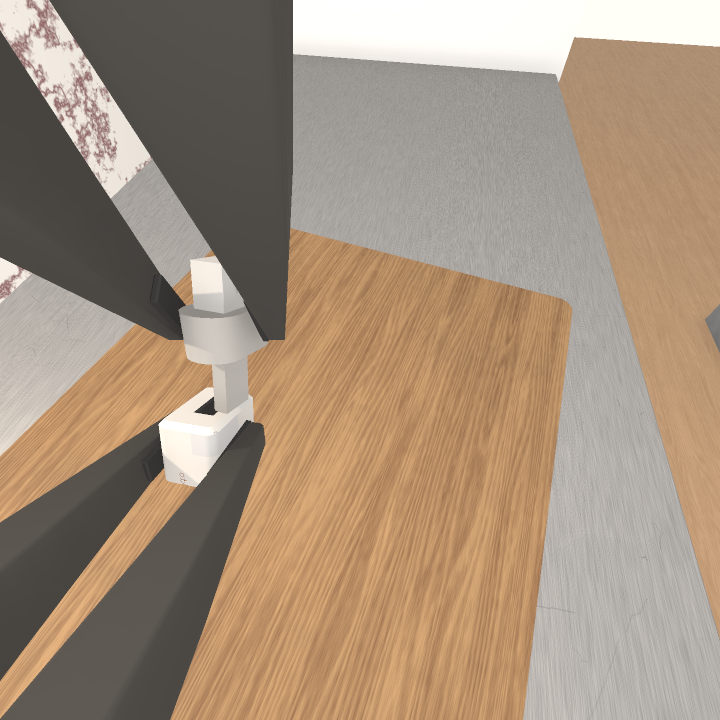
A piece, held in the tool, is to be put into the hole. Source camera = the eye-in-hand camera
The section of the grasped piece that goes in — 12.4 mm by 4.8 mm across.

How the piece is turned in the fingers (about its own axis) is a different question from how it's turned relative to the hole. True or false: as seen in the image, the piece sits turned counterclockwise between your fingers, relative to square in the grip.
False

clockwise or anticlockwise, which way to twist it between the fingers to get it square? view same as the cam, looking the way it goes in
anticlockwise

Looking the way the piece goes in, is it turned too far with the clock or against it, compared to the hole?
With it

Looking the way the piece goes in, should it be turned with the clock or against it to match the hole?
Against it

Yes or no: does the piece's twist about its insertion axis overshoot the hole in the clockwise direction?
Yes

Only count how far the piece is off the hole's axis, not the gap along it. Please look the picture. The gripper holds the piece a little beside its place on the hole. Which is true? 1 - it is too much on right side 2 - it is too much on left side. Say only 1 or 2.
1

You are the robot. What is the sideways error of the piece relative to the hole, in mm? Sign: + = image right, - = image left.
+6 mm

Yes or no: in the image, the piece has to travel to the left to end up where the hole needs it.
Yes

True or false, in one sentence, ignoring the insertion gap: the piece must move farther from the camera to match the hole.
True, it must move farther from the camera.

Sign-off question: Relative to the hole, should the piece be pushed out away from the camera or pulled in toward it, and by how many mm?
Out away from the camera, 2 mm
